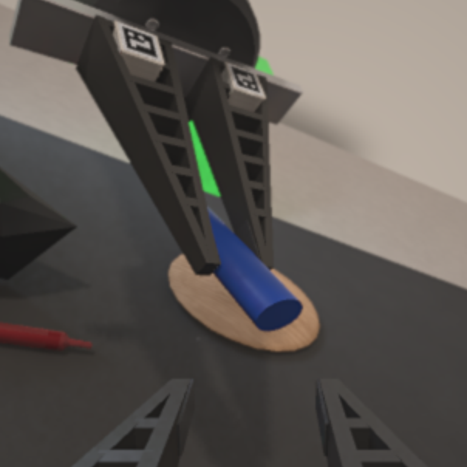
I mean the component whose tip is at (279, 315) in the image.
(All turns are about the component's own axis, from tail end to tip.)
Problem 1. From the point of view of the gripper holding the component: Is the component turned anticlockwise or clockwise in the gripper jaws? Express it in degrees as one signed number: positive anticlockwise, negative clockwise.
-17
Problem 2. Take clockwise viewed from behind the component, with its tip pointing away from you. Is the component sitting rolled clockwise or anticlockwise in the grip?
clockwise
